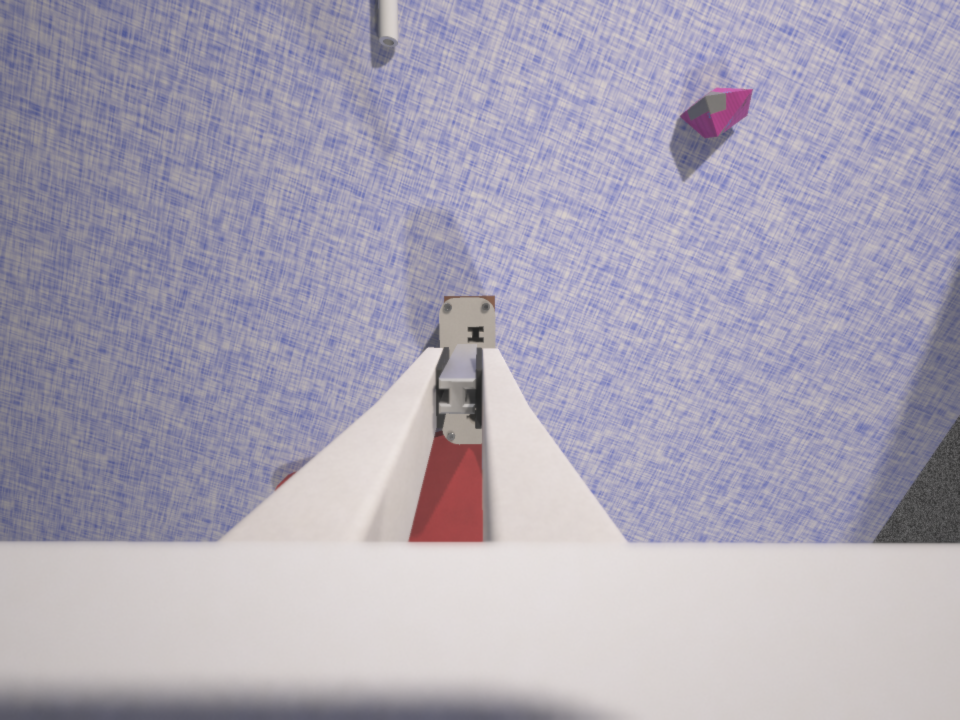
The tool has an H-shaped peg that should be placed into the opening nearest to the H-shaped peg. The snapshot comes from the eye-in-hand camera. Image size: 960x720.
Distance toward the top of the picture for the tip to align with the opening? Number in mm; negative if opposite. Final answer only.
5
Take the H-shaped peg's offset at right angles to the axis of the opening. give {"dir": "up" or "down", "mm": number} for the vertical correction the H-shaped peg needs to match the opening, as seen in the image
{"dir": "up", "mm": 5}
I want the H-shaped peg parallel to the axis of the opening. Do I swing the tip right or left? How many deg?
0.0 degrees
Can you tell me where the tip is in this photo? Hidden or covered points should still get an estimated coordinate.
(467, 353)
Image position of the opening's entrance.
(475, 334)
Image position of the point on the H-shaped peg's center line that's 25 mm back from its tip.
(465, 361)
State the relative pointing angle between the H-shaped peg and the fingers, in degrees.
6.7
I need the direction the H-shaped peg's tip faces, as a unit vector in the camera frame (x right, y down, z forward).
[-0.02, -0.15, 0.99]
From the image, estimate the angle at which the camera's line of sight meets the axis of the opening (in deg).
4.5
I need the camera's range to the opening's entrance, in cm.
23.1 cm
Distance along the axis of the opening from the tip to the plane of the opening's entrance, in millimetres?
Unclear when looking along the axis: about 49 to 73 mm. A side view would help.
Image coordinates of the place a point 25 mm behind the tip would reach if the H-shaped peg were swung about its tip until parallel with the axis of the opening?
(465, 361)
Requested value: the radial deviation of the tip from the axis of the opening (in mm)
6
